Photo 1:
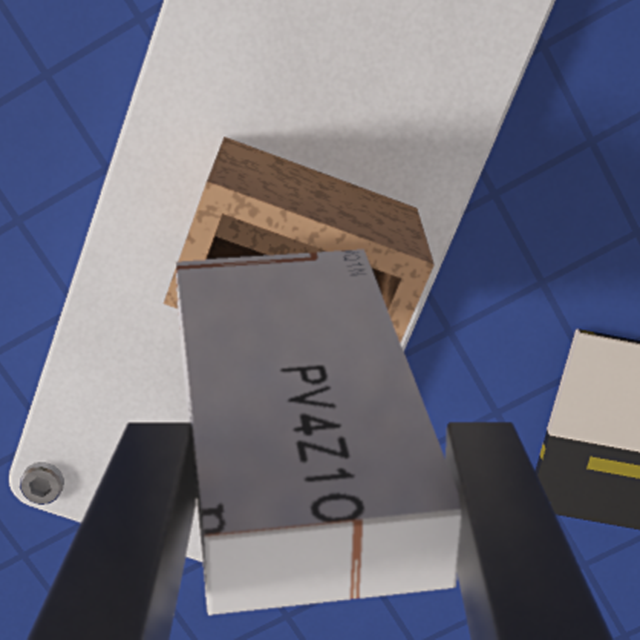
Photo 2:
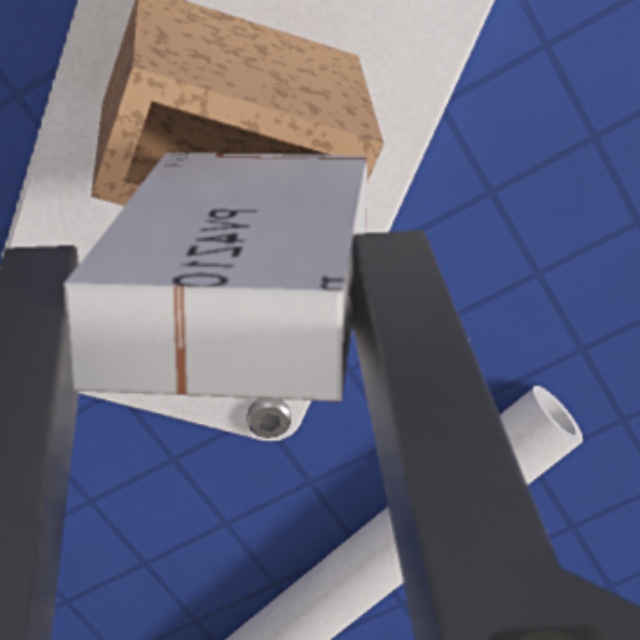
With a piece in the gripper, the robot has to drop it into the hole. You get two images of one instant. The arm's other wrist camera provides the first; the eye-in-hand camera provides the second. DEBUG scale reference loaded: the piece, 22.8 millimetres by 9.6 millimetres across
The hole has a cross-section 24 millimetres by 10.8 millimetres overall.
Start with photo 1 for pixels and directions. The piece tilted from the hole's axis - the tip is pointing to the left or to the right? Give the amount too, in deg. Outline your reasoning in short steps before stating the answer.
Tip at (270, 287)
30 mm back along its center line: (307, 443)
If it were straight, that would be at (258, 388)
The difference has a component of 54.2 px to the right
At about 10.07 px/mm, that's 54.2 / 10.07 = 5.4 mm
Its back end leans asin(5.4 / 30) = 10° that way, so its tip points to the left
So: 10 degrees left
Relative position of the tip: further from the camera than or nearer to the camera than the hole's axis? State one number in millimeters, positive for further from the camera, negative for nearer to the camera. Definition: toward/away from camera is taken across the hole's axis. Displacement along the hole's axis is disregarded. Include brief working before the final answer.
Photo 1: tip at (270, 287), hole at (297, 284)
Photo 2: tip at (266, 194), hole at (236, 170)
Let g be the gap along the axis, d the offset away from photo 1's camera, and s the offset to the right in photo 1
s ≈ -3.3 mm
In photo 1 it looks 0.6 mm out along the axis: 0.33 g + 0.94 d + 0.03 s = 0.6
In photo 2 it looks 2.9 mm out along the axis: 0.45 g - 0.88 d - 0.12 s = 2.9
Solving: g = 4.2 mm, d = -0.7 mm
So: -0.7
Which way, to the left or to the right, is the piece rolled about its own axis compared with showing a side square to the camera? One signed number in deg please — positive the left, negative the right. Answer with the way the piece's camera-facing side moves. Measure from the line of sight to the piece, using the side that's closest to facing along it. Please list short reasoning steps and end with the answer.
Across its tip, its midline runs from (177, 294) to (361, 281)
Square to the camera, that would run from (179, 309) to (360, 266)
So it's rolled about 11° to the right
So: -11
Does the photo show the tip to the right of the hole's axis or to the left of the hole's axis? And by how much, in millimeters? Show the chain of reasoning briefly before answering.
Tip at (270, 287), hole at (297, 284)
Gap along the axis ≈ 4.3 mm
Pushed straight in, it lands at (272, 276)
Its miss has a component of 26.4 px to the left
Scale that way ≈ 7.91 px/mm
Offset = 26.4 / 7.91 = 3.3 mm
So: 3.3 mm left
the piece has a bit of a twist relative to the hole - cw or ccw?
ccw
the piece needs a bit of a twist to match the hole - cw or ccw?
cw
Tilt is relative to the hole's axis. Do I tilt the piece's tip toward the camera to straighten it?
No.
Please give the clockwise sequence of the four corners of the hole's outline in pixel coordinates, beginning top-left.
(222, 213), (401, 278), (370, 352), (194, 290)
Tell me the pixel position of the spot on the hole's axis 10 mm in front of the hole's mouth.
(296, 311)
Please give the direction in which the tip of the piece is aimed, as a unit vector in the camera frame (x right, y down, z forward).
[-0.16, -0.51, 0.85]
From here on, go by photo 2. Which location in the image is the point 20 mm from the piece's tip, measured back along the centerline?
(244, 246)
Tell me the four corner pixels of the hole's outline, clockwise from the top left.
(151, 100), (349, 160), (316, 237), (124, 181)
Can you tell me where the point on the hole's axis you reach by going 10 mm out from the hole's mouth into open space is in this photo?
(239, 211)
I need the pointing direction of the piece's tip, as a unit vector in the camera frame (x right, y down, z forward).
[0.14, -0.32, 0.94]
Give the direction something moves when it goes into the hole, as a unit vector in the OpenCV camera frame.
[-0.03, -0.52, 0.86]
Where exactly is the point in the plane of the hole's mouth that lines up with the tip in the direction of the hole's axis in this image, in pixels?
(264, 177)
